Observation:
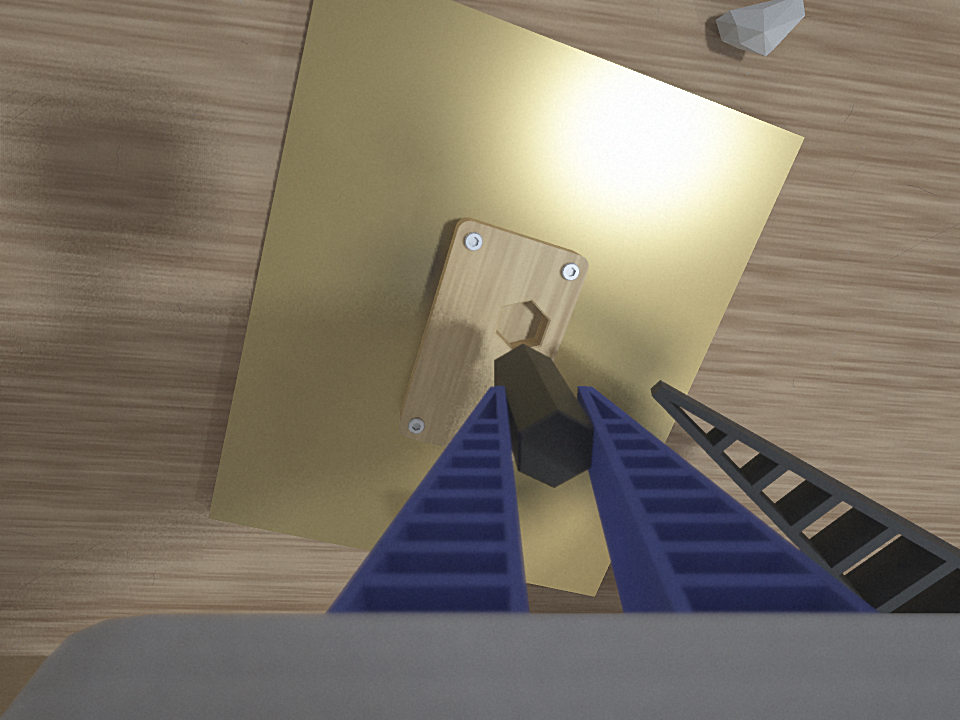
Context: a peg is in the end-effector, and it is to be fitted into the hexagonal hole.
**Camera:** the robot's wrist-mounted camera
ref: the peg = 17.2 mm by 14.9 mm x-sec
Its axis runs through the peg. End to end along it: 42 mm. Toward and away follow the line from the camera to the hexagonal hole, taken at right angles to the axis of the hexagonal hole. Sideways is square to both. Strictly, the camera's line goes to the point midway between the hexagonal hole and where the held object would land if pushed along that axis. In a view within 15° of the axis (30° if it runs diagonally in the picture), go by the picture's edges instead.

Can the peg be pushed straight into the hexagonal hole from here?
Not yet. Twist the peg 18.0° clockwise, as seen from its back end. Move the peg 6 mm to the right. Then guide it straight in.

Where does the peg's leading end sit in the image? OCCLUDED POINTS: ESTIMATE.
[521, 373]

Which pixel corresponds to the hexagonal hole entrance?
[522, 326]

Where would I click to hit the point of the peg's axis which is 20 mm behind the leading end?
[535, 404]

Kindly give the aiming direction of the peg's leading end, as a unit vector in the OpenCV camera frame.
[-0.09, -0.33, 0.94]

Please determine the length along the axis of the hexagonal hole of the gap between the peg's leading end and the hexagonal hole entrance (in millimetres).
35

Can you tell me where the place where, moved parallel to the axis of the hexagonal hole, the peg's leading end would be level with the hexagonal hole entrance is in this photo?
[504, 335]

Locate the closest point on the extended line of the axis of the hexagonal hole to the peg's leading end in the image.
[543, 363]

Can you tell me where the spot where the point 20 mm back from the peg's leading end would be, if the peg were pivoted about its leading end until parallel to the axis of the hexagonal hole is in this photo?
[535, 404]
